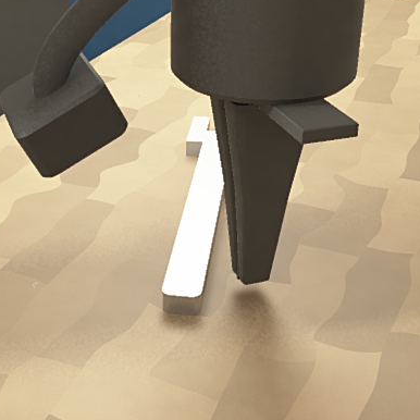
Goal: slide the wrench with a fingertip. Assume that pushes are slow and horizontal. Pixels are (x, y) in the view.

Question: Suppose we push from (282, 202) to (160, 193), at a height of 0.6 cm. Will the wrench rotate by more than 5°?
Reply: Yes.
